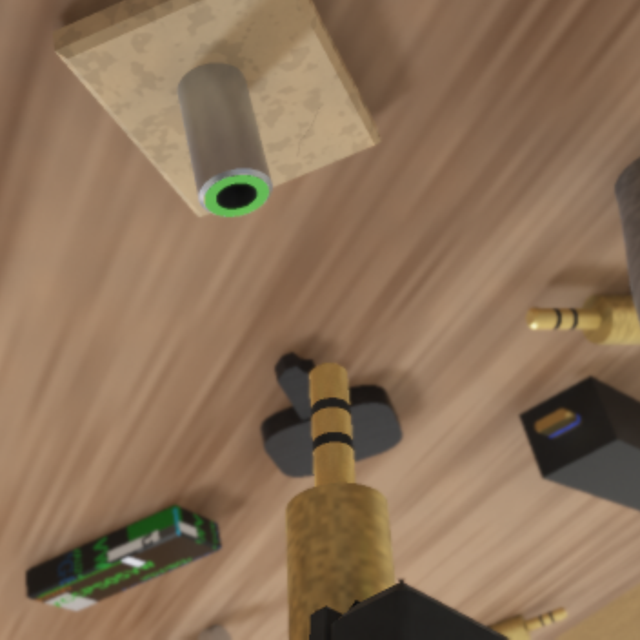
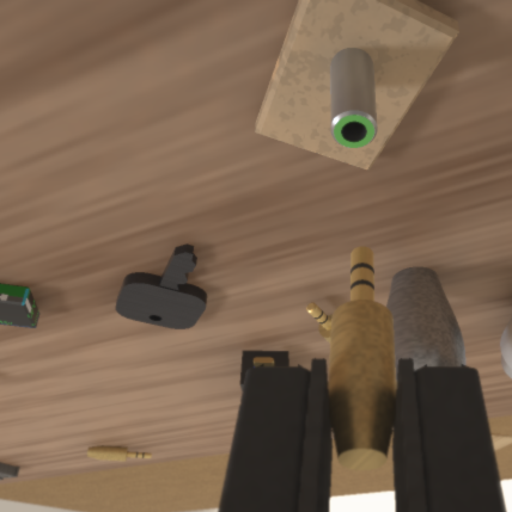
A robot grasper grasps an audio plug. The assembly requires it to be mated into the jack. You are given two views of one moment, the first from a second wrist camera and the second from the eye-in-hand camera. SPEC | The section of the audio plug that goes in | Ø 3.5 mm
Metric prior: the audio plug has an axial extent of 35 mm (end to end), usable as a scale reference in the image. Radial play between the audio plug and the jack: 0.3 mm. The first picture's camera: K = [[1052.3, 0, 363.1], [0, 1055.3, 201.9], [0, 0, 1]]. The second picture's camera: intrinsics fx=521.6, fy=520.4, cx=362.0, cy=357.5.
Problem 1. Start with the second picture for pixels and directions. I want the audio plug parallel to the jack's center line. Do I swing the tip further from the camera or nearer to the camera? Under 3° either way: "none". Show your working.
If it were straight, the audio plug would be seen about 54° from end-on
It's seen about 41° from end-on
Its tail end leans 54 - 41 = 13° nearer to the camera, so its tip points further from the camera
So: nearer

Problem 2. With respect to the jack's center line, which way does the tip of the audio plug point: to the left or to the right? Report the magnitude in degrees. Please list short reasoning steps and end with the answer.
Tip at x=362, y=252
30 mm back along its center line: x=362, y=421
If it were straight, that would be at x=369, y=441
The difference has a component of 6.0 px to the left
At about 7.98 px/mm, that's 6.0 / 7.98 = 0.8 mm
Its tail end leans asin(0.8 / 30) = 2° that way, so its tip points to the right
So: right, 2°

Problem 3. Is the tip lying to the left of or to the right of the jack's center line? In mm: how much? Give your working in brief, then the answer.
Tip at x=362, y=252, jack at x=354, y=131
Gap along the axis ≈ 19.0 mm
Pushed straight in, it lands at x=359, y=160
Its miss has a component of 4.2 px to the right
Scale that way ≈ 6.08 px/mm
Offset = 4.2 / 6.08 = 0.7 mm
So: right, 0.7 mm

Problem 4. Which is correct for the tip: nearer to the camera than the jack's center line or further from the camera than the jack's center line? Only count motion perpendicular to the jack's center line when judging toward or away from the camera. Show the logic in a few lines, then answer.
The second picture: tip at x=362, y=252, jack at x=354, y=131
The first picture: tip at x=328, y=370, jack at x=236, y=196
Let g be the gap along the axis, d the offset away from the second picture's camera, and s the offset to the right in the second picture
s ≈ 0.7 mm
In the second picture it looks 17.2 mm out along the axis: 0.67 g + 0.74 d = 17.2
In the first picture it looks 4.6 mm across the axis (right is positive): 0.68 d + 0.74 s = 4.6
Solving: g = 19.0 mm, d = 6.0 mm
So: further
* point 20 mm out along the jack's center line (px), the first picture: x=276, y=371
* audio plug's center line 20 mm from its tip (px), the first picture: x=341, y=578
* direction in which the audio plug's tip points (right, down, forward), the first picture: [-0.08, -0.71, 0.70]
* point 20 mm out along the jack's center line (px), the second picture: x=357, y=233
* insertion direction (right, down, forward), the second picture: [-0.03, -0.91, 0.42]
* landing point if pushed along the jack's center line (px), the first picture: x=286, y=209

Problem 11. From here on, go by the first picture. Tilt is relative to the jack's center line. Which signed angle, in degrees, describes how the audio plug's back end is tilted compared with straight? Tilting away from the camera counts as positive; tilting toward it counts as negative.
-9°

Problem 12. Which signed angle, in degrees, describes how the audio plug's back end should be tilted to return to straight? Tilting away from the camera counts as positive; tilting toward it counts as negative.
+9°
